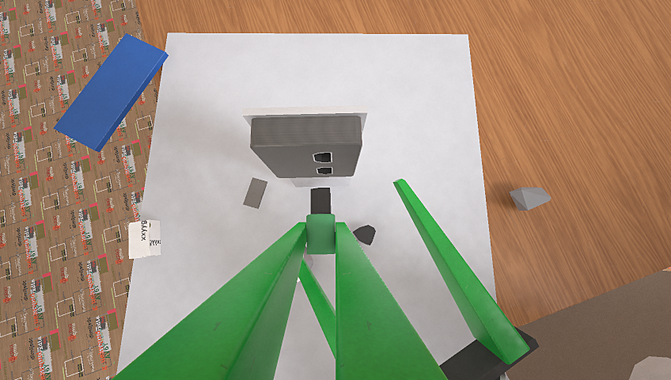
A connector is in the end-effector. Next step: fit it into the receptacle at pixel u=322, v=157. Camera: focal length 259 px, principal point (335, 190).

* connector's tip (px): (321, 191)
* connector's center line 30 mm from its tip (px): (321, 250)
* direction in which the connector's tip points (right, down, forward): [-0.02, -0.98, 0.19]
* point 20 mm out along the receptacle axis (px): (323, 189)
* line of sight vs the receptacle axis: 72 degrees
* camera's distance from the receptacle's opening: 16.1 cm
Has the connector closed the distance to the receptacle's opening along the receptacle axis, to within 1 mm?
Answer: no
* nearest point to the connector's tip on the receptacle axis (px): (323, 197)
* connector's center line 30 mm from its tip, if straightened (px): (321, 250)
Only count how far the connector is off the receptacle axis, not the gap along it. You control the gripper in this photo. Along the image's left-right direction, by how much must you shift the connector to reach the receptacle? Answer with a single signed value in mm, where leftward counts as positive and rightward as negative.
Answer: -1.2 mm
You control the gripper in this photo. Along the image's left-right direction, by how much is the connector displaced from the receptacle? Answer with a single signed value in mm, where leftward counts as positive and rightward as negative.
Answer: +1.2 mm
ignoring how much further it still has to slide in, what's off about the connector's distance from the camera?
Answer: it's too close
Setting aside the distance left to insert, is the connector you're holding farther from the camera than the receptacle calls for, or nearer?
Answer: Nearer
